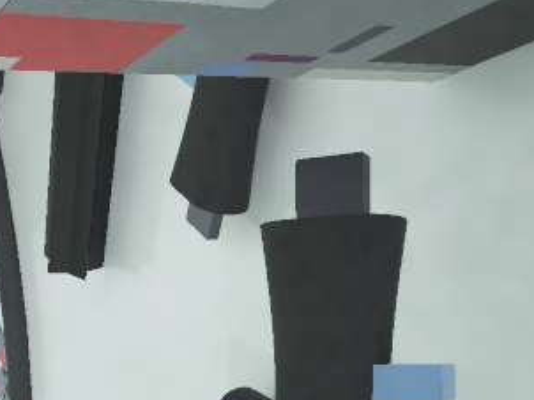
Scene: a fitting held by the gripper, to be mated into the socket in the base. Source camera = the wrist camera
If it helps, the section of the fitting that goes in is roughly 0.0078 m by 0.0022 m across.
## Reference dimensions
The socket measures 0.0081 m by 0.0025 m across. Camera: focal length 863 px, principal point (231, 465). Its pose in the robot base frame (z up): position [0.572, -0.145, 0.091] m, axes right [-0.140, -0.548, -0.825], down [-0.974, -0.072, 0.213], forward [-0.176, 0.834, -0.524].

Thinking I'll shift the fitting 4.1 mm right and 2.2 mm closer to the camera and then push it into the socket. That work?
No. Tilt the fitting's back end 7° right and 4° farther from the camera, pivoting on its leading end. Roll it 29° counterclockwise, as seen from its back end. Then make that move, and push it straight in.
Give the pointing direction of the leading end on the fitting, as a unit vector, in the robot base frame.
[0.99, -0.04, -0.13]
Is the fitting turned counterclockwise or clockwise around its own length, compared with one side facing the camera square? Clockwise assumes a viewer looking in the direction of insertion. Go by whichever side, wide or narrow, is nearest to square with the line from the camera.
Counterclockwise
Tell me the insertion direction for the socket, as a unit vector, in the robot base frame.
[1.00, 0.00, 0.00]
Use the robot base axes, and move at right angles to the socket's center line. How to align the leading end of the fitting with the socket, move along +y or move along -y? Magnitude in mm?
4.3 mm -y
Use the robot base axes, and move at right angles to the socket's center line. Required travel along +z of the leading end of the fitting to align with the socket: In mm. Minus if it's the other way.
-1.5
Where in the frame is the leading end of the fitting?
(332, 157)
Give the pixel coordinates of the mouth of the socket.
(358, 39)
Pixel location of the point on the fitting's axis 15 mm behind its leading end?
(332, 297)
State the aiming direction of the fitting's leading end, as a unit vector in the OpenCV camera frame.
[-0.01, -0.99, -0.14]
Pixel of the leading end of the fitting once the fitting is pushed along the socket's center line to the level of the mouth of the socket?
(320, 53)
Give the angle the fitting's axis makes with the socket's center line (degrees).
8
